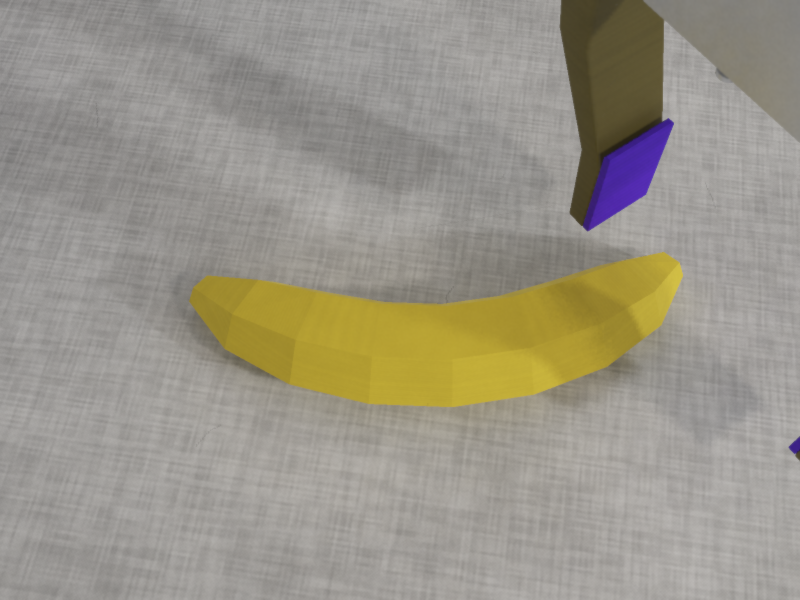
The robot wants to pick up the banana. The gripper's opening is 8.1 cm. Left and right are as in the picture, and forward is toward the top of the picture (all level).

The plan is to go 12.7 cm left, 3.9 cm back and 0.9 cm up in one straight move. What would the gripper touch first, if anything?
Nothing
